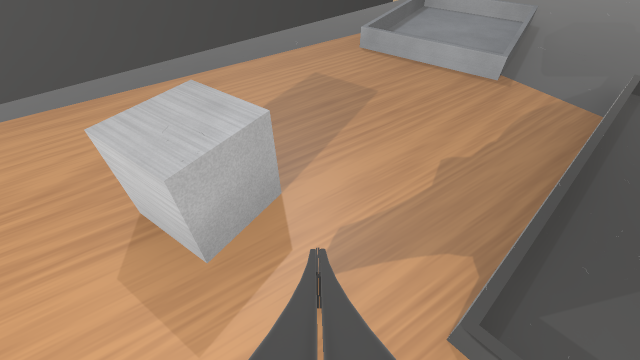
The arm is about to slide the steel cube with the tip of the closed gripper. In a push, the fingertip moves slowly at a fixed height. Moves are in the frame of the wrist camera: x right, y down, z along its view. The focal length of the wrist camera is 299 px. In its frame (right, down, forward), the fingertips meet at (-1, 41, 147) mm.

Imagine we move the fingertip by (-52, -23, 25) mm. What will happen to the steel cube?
It slides along with almost no turn.

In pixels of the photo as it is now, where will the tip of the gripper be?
(227, 210)

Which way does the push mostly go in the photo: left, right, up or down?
left

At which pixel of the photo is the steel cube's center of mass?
(198, 166)

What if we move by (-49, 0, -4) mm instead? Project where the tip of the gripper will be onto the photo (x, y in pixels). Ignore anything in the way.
(214, 265)

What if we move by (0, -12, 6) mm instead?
(318, 236)

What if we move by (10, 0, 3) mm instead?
(337, 261)
